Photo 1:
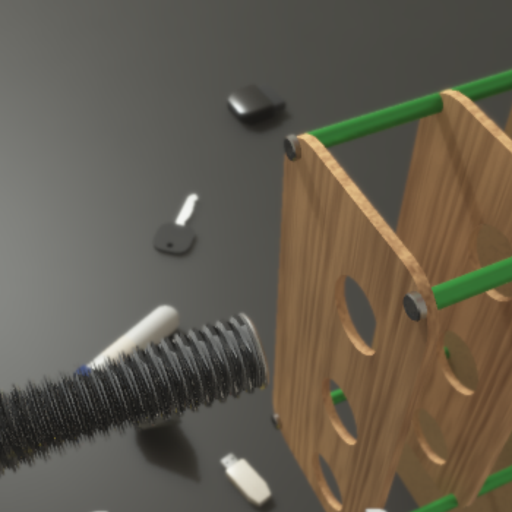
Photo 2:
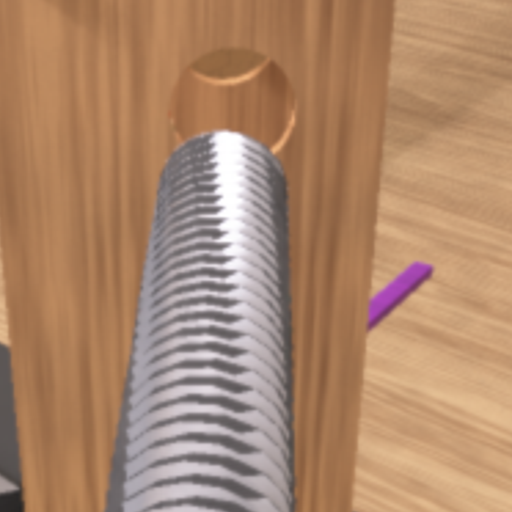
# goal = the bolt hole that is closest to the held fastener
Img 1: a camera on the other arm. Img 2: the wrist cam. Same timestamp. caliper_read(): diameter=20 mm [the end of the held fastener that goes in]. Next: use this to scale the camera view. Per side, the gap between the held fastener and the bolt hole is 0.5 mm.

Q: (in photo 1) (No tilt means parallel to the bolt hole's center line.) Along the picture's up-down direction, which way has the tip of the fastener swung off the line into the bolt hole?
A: Downward
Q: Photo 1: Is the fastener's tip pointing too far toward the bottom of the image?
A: Yes
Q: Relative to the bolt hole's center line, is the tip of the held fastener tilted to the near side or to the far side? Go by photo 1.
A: near side
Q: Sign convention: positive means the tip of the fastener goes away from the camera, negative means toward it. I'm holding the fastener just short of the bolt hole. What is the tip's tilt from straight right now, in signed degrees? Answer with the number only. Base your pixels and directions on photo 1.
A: -2
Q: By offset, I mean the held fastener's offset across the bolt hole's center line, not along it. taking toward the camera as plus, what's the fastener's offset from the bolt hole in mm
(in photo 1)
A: -3 mm
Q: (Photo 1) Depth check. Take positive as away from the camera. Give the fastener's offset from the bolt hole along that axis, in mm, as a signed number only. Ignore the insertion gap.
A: +3
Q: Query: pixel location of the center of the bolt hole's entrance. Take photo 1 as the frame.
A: (355, 315)
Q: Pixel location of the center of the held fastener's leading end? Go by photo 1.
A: (254, 350)
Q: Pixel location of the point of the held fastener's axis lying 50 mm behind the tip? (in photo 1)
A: (51, 415)
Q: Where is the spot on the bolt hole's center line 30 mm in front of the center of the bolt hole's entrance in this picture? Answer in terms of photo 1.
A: (245, 357)
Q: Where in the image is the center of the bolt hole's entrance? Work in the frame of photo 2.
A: (232, 110)
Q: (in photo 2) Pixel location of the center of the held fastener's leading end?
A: (222, 189)
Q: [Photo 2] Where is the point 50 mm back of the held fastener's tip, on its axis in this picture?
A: (210, 362)
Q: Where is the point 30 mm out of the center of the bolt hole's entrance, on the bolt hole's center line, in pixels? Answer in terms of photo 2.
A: (240, 185)
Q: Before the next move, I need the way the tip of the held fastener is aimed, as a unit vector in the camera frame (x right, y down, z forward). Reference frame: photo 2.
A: [0.04, -0.58, 0.81]
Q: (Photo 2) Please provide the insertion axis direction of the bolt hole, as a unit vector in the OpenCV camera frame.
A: [-0.02, -0.58, 0.81]
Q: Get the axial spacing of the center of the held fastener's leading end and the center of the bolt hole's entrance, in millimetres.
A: 26 mm
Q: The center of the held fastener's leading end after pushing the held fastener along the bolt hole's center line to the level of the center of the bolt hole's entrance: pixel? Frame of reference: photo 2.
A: (217, 123)
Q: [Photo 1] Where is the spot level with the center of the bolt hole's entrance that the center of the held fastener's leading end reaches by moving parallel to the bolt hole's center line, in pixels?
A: (349, 314)
